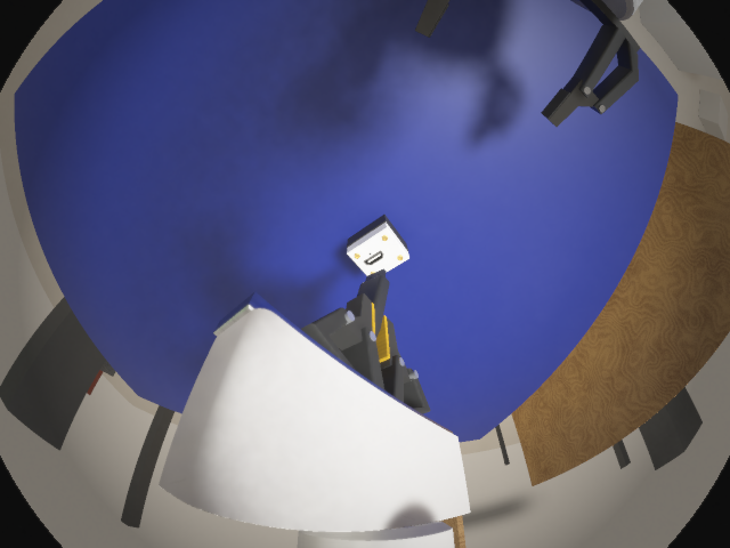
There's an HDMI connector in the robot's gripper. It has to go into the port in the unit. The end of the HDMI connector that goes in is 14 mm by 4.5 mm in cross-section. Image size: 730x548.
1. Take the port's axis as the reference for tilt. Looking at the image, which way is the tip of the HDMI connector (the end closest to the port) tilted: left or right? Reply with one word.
right

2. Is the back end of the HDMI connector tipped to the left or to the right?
left

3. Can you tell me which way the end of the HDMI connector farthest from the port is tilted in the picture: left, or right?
Left

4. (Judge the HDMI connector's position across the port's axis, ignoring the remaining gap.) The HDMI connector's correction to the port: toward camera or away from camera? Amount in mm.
Away from camera, 3.9 mm.

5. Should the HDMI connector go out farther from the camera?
Yes

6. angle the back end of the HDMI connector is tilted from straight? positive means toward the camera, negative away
-6°

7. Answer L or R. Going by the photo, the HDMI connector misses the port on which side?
R

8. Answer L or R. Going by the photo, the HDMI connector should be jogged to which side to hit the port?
L

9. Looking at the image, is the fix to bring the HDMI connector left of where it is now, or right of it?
The fix is to bring it left.
